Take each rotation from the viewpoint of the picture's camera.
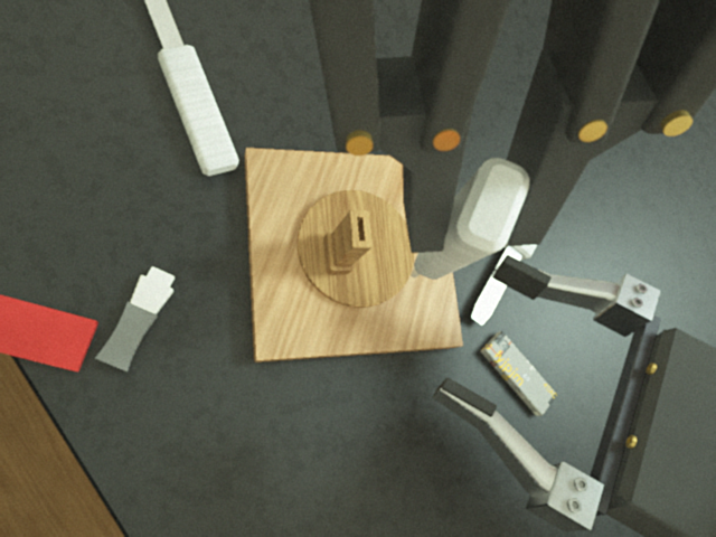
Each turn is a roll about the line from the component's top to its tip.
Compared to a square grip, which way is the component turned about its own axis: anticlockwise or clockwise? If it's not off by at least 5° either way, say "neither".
Clockwise
